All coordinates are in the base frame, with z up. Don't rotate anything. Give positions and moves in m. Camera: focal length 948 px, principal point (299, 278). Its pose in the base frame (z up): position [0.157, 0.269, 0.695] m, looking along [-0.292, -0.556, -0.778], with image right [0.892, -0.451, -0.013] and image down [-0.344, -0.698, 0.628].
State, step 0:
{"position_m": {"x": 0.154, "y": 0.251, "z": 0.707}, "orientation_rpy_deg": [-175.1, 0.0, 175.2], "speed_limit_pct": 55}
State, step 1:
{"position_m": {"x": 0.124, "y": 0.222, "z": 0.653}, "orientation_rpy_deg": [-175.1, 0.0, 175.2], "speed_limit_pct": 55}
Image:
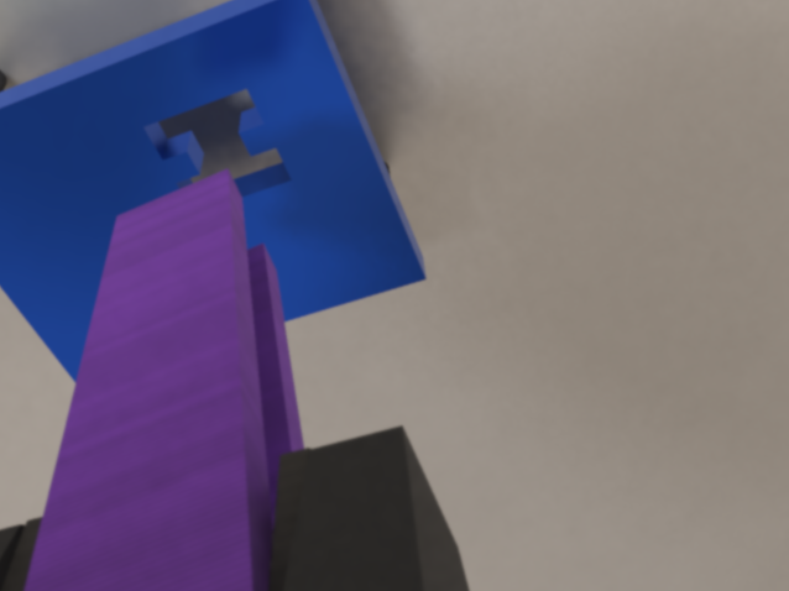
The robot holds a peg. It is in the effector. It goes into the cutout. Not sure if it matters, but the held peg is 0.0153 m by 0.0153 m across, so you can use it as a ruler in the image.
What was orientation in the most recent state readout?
[-175.1, 0.0, 175.2]
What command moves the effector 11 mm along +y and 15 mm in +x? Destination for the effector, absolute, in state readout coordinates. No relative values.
{"x": 0.139, "y": 0.233, "z": 0.653}
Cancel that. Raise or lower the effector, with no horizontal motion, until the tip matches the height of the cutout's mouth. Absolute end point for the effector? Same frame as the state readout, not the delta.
{"x": 0.124, "y": 0.222, "z": 0.623}
